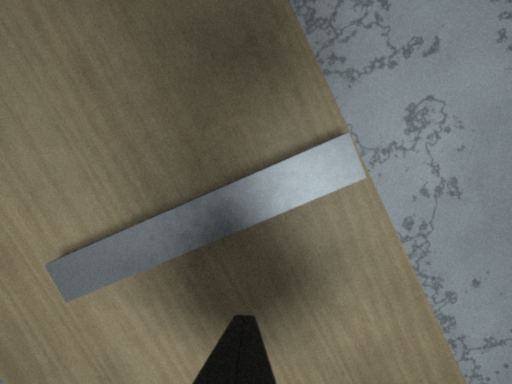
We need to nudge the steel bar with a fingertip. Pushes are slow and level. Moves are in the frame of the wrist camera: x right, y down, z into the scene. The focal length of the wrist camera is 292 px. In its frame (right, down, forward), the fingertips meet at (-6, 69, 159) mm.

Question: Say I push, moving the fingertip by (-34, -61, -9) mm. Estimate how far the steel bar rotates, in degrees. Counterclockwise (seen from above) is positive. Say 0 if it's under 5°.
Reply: -18

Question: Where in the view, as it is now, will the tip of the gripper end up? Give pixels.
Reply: (177, 208)

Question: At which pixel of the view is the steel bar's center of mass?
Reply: (200, 220)

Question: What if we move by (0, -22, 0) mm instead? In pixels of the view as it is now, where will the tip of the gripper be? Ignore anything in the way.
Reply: (244, 278)
